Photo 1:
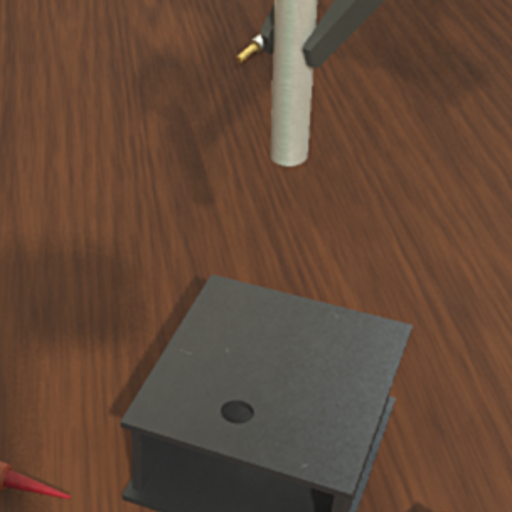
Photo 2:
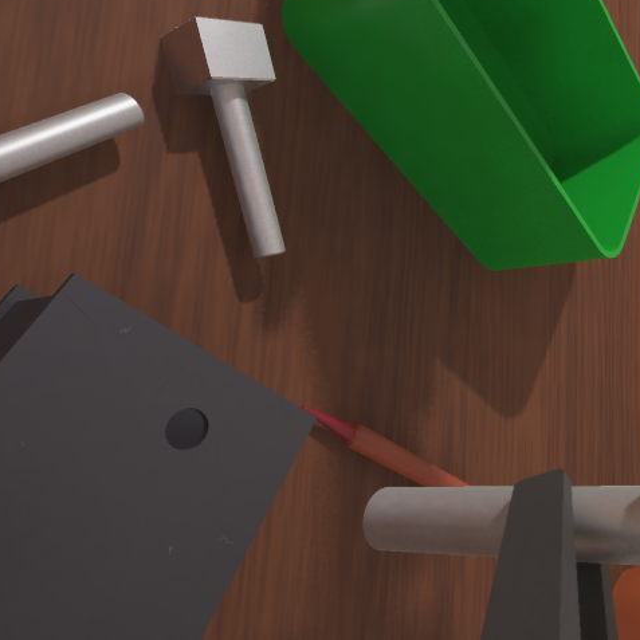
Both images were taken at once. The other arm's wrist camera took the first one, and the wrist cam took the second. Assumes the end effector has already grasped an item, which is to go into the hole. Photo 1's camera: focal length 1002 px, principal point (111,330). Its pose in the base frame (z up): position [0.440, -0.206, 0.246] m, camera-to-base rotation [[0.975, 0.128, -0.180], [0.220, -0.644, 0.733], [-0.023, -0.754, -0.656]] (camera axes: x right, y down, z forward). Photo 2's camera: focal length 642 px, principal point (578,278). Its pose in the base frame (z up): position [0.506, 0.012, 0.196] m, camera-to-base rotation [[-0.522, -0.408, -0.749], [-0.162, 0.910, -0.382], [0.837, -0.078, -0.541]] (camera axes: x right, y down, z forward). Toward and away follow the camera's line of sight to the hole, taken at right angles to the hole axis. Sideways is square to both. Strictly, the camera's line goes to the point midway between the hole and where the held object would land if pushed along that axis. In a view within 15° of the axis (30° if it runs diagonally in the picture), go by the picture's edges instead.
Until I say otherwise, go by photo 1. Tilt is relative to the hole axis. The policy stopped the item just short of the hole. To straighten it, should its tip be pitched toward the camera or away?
Its tip should be pitched toward the camera.
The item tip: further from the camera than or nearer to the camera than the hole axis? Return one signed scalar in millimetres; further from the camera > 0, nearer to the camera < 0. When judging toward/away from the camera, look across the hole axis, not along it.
10.9
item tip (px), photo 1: (288,156)
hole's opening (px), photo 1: (237,411)
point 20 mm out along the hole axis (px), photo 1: (241,361)
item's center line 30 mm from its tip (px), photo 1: (293,48)
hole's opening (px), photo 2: (187,429)
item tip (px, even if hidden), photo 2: (383,518)
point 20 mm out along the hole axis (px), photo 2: (234,433)
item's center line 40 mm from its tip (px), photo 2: (619,524)
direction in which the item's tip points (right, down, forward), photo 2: [-0.87, 0.15, 0.46]
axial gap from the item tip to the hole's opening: 80.0 mm
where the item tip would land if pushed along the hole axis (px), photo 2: (138,473)
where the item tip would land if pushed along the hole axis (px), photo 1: (263,388)
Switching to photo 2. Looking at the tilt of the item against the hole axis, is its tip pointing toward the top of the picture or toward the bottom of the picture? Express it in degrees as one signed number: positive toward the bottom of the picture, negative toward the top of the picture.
6
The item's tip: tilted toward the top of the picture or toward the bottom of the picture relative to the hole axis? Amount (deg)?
down, 6°
